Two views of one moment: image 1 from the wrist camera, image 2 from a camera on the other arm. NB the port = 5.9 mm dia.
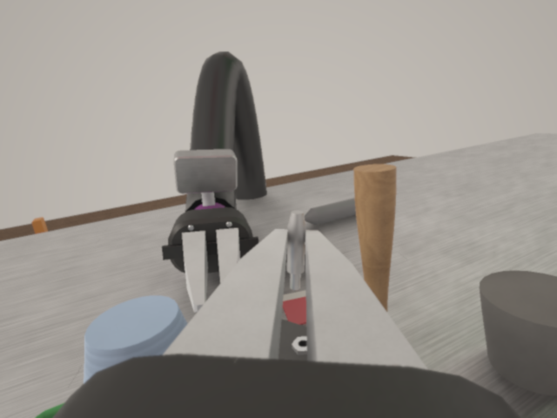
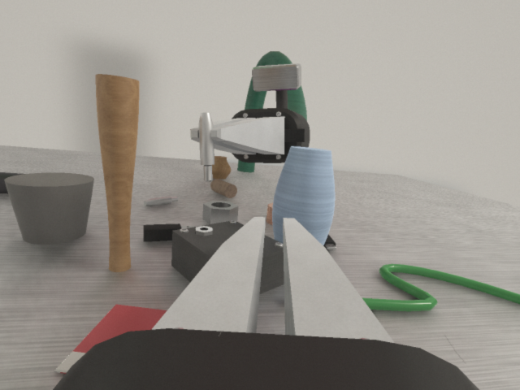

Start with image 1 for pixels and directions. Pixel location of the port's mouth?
(303, 343)
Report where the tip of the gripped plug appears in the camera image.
(294, 288)
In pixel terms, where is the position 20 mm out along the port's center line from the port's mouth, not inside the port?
(300, 312)
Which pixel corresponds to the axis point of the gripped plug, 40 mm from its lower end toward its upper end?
(297, 217)
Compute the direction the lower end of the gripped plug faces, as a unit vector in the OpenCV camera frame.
[-0.02, 0.96, 0.28]
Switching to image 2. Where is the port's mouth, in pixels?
(204, 229)
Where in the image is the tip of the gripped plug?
(208, 181)
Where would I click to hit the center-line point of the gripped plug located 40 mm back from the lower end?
(205, 117)
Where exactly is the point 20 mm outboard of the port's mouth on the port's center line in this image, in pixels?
(205, 200)
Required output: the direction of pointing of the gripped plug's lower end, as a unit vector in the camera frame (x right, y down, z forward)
[0.01, 0.98, 0.18]
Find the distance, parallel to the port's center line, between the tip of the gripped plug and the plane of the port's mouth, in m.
0.0337 m
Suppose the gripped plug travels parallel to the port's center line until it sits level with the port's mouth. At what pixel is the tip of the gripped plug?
(205, 230)
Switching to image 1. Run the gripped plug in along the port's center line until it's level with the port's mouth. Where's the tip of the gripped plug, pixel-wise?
(299, 341)
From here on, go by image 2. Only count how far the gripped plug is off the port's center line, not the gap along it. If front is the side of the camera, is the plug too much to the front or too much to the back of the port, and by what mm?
Too much to the front, 2.2 mm.
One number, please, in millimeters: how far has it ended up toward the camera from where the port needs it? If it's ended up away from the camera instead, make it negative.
+2.2 mm
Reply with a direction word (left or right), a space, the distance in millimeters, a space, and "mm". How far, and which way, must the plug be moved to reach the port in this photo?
left 0.9 mm
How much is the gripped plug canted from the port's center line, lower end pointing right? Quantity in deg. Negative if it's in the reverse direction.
5.6
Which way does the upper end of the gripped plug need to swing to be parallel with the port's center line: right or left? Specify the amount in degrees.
right, 5.6 deg
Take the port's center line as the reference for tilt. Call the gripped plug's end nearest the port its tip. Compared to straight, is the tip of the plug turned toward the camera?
Yes
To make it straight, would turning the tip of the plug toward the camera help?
No
